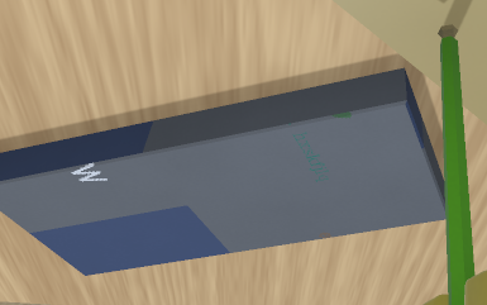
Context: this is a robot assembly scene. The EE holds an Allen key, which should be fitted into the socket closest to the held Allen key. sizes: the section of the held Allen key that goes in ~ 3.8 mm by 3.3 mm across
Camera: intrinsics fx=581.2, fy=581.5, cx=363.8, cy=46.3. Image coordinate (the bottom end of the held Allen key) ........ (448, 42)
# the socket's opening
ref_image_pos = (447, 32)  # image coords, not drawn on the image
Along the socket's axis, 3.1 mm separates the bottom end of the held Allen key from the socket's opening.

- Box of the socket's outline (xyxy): [437, 24, 458, 39]
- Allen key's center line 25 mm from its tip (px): (453, 131)
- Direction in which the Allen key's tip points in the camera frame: [0.08, -0.61, 0.79]
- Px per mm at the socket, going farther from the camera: 3.6
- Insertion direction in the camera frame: [0.00, -0.67, 0.74]
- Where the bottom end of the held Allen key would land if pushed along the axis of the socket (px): (447, 32)

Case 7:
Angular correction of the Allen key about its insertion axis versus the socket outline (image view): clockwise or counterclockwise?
clockwise

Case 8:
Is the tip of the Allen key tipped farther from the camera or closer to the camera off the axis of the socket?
Farther

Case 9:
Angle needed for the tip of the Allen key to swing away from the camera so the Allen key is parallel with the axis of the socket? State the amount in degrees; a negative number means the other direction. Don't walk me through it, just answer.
-5

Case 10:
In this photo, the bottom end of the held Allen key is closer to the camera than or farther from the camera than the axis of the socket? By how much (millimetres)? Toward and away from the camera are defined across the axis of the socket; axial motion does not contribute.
0.1 mm farther

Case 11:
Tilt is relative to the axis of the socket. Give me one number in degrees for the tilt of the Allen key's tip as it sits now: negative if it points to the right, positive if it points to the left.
-4°

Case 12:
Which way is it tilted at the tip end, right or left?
right
